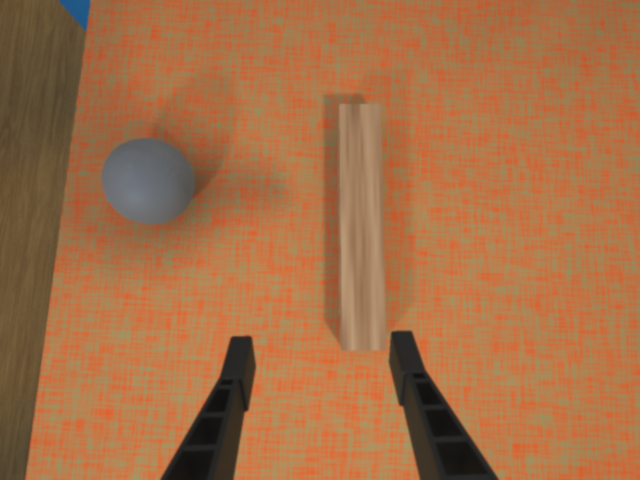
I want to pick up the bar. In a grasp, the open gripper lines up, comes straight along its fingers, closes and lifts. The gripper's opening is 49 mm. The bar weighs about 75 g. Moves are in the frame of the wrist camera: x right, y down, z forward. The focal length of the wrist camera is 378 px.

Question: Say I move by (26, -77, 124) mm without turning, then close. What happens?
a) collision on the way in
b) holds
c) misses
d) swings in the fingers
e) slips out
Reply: b

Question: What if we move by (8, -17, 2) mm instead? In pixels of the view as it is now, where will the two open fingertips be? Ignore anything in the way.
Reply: (278, 303) and (411, 299)
